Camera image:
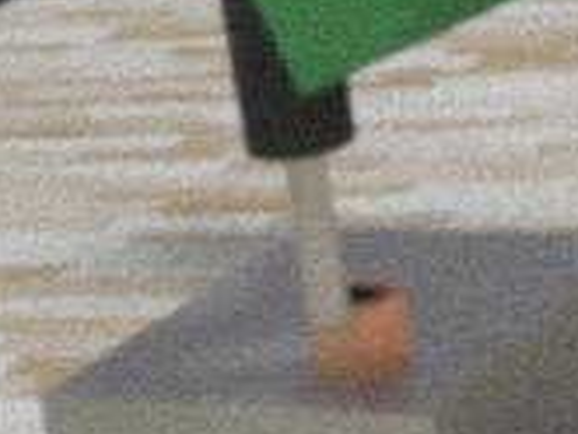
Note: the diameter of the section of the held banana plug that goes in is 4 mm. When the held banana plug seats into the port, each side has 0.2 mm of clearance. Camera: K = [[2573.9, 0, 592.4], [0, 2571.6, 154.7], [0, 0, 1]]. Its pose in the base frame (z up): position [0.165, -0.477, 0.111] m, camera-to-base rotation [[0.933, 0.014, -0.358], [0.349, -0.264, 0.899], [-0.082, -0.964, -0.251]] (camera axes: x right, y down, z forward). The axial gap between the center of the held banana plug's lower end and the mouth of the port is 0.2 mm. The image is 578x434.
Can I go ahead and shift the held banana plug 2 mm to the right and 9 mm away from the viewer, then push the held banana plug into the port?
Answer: Not yet. Tilt the held banana plug's tail end 2.9° to the right and 2.6° away from the viewer, pivoting on its leading end. Then make that move, and slide it straight in.
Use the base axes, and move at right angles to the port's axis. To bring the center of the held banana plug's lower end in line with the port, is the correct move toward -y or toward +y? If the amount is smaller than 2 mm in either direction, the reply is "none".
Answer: +y
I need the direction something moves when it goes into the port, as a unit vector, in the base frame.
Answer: [0.00, 0.00, -1.00]
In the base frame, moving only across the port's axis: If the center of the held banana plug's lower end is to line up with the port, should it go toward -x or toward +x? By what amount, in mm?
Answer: 2 mm -x
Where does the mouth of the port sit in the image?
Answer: (354,294)
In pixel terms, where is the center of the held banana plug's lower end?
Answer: (331,323)
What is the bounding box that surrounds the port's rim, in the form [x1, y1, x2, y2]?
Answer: [331, 287, 376, 301]
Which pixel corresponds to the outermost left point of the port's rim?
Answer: (331,297)
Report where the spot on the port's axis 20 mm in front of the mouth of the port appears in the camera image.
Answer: (332,97)
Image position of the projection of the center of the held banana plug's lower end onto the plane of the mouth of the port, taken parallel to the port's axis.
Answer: (332,325)
